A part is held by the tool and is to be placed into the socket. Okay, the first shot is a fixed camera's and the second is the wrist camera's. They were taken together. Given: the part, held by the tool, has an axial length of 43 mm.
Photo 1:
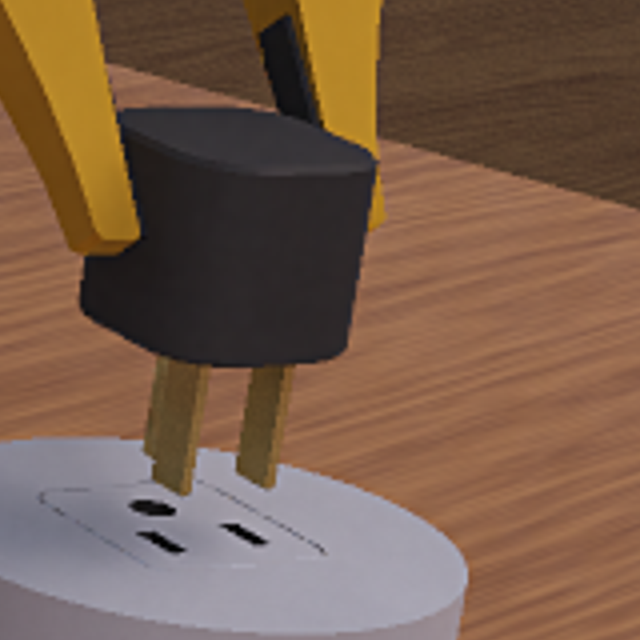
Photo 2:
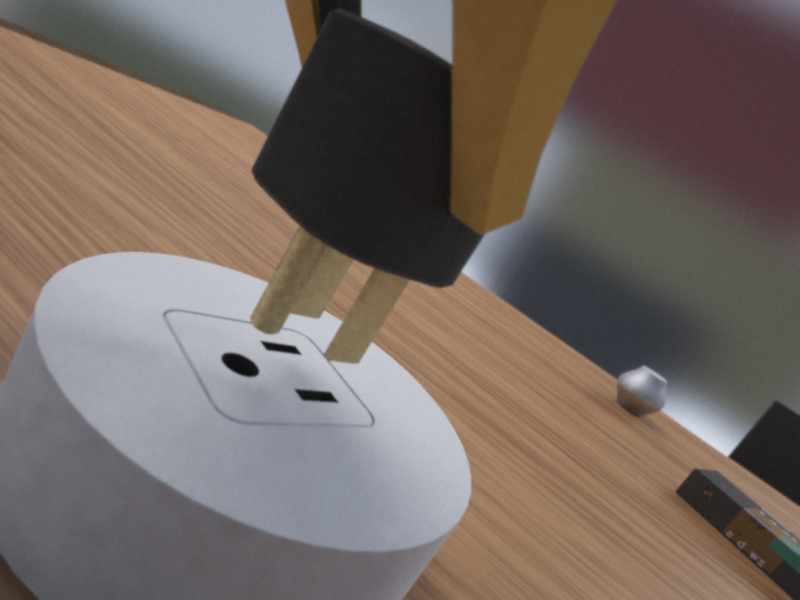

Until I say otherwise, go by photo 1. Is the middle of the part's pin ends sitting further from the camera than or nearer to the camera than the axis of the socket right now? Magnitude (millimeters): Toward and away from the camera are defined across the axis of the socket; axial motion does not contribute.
0 mm

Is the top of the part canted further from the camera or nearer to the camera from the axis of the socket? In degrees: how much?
0°
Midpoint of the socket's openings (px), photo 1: [179, 524]
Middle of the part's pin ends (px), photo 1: [188, 472]
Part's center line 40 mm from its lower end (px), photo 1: [238, 157]
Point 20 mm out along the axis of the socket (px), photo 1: [204, 371]
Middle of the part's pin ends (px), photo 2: [295, 332]
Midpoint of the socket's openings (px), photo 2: [272, 368]
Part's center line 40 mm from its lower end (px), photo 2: [430, 93]
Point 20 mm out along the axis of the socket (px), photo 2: [333, 260]
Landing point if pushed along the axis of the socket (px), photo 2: [274, 369]
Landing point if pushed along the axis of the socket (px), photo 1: [179, 525]
